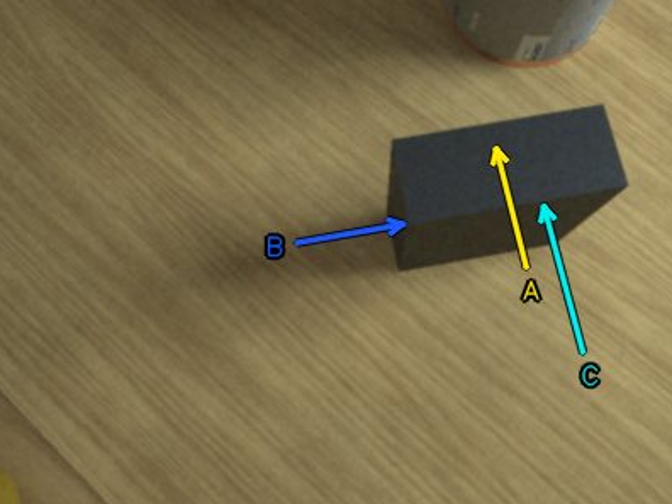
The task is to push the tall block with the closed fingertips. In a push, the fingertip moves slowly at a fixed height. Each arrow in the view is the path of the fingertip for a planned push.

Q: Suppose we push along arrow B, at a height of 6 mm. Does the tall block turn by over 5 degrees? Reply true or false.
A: false
